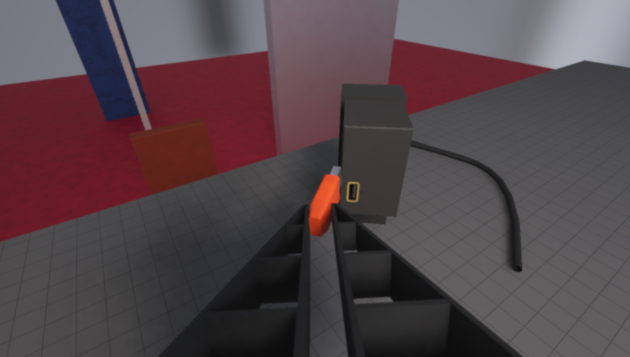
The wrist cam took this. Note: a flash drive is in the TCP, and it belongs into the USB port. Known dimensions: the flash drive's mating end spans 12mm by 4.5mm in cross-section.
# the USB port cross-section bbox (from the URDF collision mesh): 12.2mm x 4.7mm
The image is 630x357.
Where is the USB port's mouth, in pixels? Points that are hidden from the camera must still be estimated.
x=352, y=192
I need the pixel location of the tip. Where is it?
x=337, y=175
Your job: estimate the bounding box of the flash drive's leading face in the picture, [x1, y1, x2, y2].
[333, 165, 341, 184]
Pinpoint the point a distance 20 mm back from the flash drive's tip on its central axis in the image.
x=328, y=196
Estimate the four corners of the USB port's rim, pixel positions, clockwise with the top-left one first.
x=349, y=183, x=357, y=183, x=356, y=200, x=348, y=200
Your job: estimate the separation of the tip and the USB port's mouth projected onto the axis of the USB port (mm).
2.7 mm
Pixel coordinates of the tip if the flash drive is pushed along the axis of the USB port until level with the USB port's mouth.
x=337, y=172
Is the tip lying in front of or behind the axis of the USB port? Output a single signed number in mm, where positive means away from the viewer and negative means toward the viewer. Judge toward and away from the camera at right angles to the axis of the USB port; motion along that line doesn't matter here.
-13.5
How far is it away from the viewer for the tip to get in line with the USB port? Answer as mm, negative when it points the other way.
13.5
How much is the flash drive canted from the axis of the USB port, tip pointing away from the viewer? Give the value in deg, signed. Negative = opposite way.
-1.3
